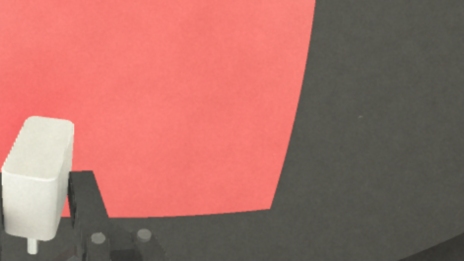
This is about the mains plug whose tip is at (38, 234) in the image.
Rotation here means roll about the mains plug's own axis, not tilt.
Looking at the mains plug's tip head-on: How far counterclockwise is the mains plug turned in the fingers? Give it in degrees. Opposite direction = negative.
16
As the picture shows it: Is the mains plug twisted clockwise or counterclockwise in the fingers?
Clockwise
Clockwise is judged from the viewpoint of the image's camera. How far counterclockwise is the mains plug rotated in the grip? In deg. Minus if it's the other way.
-16
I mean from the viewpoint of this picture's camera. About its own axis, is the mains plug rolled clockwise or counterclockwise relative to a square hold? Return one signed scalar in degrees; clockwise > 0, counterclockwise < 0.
16
